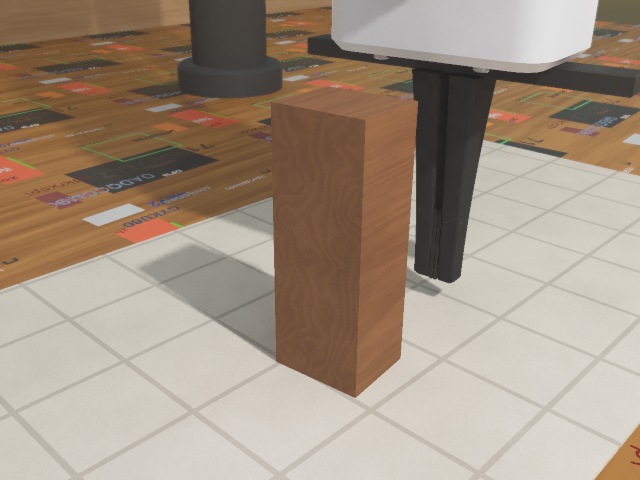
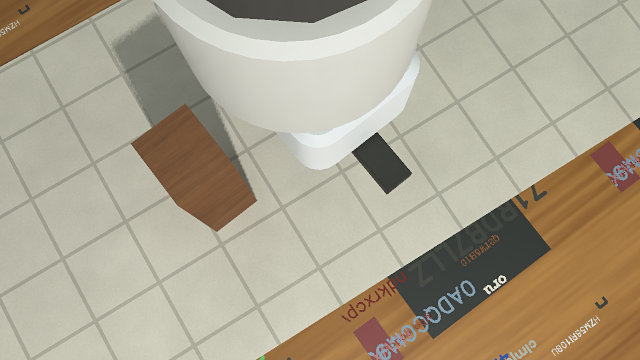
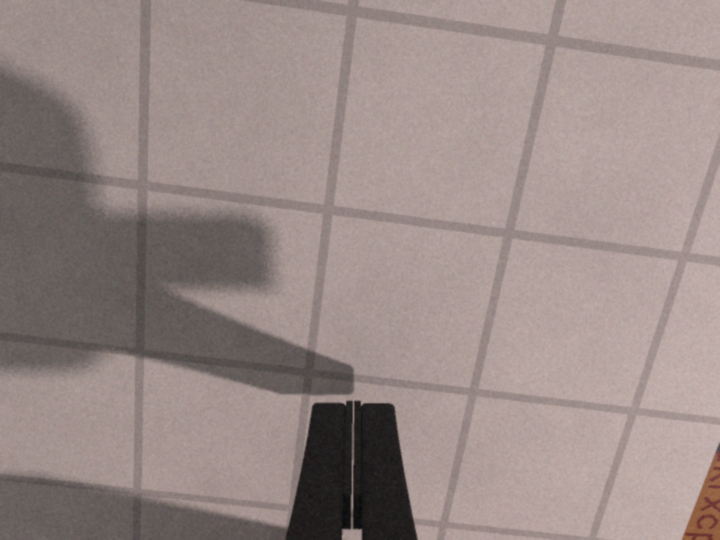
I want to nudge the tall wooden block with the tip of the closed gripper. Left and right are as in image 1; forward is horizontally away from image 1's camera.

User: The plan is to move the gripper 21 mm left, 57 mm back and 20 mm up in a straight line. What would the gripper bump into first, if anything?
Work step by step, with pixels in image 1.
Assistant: Path of the gripper's tip: [436, 275] to [398, 304]
Height above the table: 9 mm to 29 mm
After 40 mm, a finger hits the tall wooden block at [407, 100].
Answer: The tall wooden block
